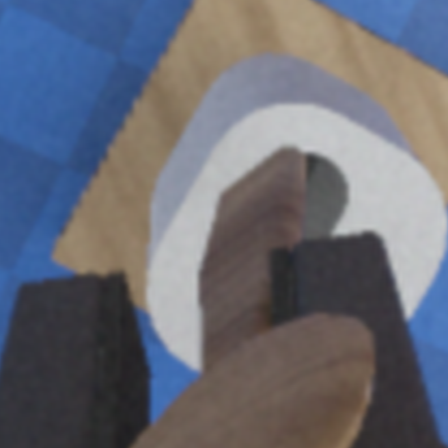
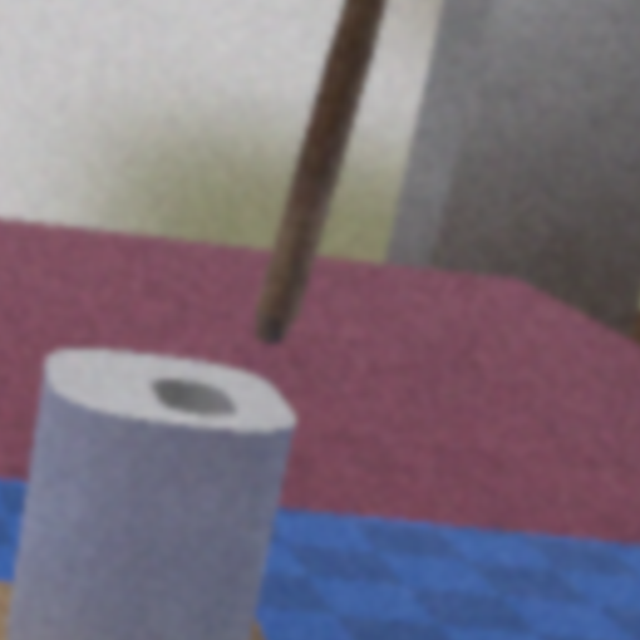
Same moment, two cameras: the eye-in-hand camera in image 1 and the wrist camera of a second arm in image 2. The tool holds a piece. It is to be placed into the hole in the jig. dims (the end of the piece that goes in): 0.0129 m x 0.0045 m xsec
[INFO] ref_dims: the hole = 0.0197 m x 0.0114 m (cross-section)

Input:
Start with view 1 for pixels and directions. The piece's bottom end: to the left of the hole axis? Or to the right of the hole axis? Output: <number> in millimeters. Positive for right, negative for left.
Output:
-4
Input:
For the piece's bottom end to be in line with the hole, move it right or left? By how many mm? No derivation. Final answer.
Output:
right, 4 mm
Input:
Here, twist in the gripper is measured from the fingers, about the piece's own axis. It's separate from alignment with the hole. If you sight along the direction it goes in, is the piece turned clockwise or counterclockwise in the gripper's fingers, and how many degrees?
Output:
Counterclockwise, 29 degrees
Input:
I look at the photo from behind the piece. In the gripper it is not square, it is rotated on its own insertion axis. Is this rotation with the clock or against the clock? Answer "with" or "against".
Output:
against
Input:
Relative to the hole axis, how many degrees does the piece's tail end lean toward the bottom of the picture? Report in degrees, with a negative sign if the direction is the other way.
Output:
-1
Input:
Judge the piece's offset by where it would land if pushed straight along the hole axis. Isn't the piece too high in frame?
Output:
Yes
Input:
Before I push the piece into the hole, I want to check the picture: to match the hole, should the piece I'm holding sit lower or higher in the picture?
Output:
lower
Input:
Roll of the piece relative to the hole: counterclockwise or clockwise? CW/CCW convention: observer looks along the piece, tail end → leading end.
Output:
clockwise
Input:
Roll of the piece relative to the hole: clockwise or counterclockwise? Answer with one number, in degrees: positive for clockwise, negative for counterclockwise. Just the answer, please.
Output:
22
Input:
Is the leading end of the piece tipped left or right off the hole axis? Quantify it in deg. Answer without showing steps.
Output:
right, 5 degrees
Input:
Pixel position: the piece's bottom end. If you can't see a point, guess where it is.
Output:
x=263, y=176
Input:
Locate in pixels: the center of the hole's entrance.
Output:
x=291, y=221
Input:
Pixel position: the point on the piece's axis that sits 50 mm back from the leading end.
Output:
x=245, y=284
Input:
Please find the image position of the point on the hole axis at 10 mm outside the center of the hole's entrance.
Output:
x=297, y=241
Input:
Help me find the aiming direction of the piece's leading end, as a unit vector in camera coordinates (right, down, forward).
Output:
[0.06, -0.08, 0.99]
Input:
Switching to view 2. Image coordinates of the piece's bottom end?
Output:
x=270, y=340
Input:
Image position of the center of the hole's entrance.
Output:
x=193, y=397
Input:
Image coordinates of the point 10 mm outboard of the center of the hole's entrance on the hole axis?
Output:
x=206, y=328
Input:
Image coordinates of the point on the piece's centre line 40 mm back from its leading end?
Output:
x=355, y=37
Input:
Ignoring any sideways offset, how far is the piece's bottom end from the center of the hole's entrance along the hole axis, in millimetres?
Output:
10 mm
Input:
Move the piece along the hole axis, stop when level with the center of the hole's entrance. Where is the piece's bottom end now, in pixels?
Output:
x=255, y=413
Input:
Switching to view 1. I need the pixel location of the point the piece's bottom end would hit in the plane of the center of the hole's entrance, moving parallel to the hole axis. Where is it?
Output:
x=259, y=158
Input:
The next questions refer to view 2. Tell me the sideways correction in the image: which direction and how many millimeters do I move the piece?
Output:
Left, 9 mm
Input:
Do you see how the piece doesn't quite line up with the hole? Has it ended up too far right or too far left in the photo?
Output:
It's ended up too far right.
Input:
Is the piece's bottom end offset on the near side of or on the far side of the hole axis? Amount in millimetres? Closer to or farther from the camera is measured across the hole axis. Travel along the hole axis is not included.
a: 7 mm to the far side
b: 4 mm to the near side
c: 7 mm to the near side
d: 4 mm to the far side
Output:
b
